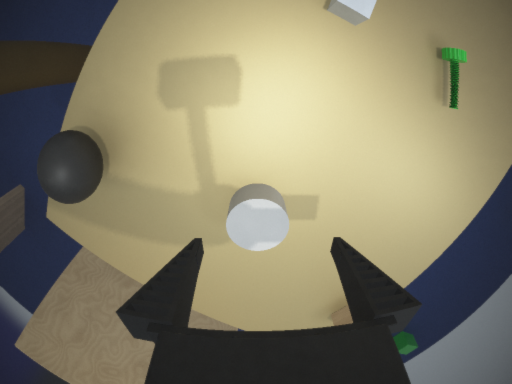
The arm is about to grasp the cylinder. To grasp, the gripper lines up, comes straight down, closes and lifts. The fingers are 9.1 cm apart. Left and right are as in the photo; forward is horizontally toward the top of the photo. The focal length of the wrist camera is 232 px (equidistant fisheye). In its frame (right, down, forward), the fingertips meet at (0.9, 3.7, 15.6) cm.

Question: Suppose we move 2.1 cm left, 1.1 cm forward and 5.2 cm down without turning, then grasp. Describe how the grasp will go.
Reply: A finger catches its edge, and pushes it aside.
